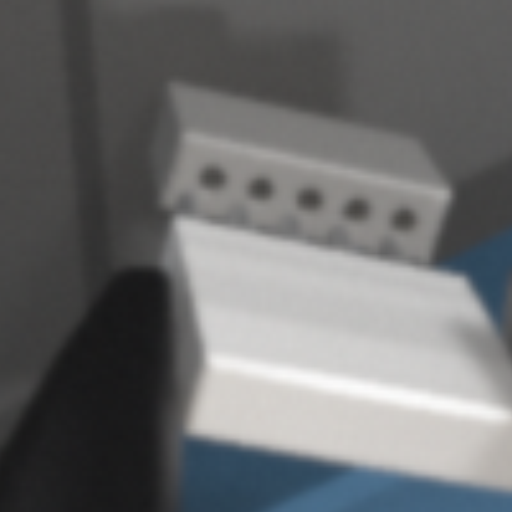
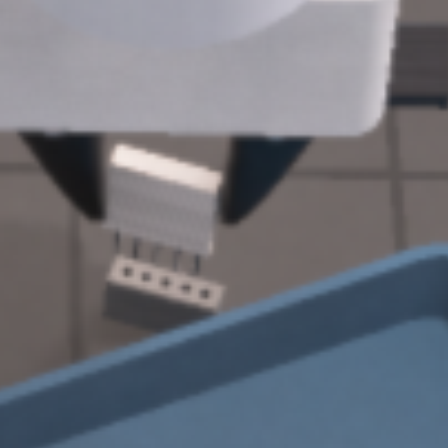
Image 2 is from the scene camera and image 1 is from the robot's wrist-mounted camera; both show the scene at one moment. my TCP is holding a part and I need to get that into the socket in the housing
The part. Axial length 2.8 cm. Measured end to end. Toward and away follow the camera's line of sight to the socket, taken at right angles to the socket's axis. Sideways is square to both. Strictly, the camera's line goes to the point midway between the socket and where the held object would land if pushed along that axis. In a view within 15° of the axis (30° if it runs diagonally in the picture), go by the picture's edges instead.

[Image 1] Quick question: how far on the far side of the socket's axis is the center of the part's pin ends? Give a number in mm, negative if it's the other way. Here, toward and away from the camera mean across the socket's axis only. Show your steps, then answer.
Image 1: tip at [288, 223], socket at [309, 202]
Image 2: tip at [155, 262], socket at [166, 282]
Let g be the gap along the axis, d the offset away from image 1's camera, and s the offset to the right in image 1
s ≈ -1.8 mm
In image 1 it looks 0.7 mm out along the axis: 0.4 g + 0.92 d + 0.02 s = 0.7
In image 2 it looks 3.2 mm out along the axis: 0.57 g - 0.74 d + 0.36 s = 3.2
Solving: g = 5.0 mm, d = -1.4 mm
So: -1.4
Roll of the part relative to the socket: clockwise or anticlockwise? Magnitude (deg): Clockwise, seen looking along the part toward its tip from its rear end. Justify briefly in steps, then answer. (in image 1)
Across its tip, its midline runs from [176, 199] to [396, 246]
Matched to the socket, that would run from [176, 199] to [396, 246]
So it's rolled about 0°
So: 0 deg
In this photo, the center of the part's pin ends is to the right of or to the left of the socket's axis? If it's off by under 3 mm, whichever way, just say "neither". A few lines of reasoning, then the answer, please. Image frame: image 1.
Tip at [288, 223], socket at [309, 202]
Gap along the axis ≈ 5.0 mm
Pushed straight in, it lands at [277, 195]
Its miss has a component of 26.7 px to the left
Scale that way ≈ 14.51 px/mm
Offset = 26.7 / 14.51 = 1.8 mm
So: neither
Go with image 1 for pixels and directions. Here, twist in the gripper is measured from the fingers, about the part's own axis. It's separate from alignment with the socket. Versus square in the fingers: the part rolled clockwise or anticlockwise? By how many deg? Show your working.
Across its tip, its midline runs from [176, 199] to [396, 246]
Square in the fingers, that would run from [173, 228] to [402, 217]
So it's rolled about 16° clockwise
So: 16 deg clockwise
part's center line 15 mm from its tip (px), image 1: [328, 321]
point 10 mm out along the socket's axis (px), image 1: [335, 259]
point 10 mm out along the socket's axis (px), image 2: [170, 249]
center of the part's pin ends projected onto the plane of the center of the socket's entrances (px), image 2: [153, 279]
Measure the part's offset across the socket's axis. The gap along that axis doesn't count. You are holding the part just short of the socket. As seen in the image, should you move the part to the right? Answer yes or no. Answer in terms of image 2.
Yes
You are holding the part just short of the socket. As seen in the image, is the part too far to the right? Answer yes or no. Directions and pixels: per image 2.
No
